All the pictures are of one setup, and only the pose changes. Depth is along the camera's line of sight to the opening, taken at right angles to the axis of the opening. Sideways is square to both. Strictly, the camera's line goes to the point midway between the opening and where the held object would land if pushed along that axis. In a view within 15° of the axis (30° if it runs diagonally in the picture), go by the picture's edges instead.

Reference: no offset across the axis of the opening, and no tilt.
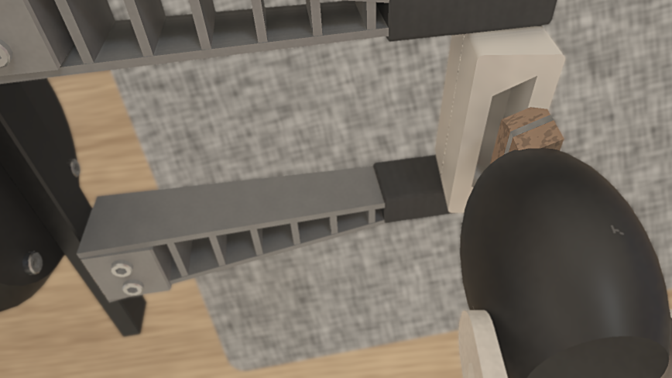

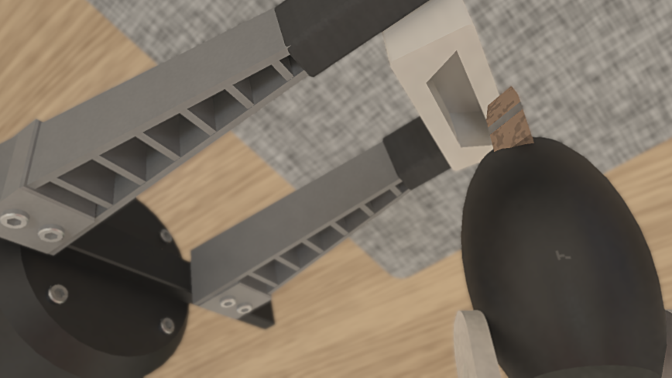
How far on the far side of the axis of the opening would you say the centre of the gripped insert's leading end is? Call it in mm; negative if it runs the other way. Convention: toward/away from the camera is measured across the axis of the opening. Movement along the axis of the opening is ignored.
0
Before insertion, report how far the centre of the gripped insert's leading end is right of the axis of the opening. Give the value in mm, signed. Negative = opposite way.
8
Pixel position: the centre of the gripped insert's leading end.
(512, 131)
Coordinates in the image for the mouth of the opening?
(461, 110)
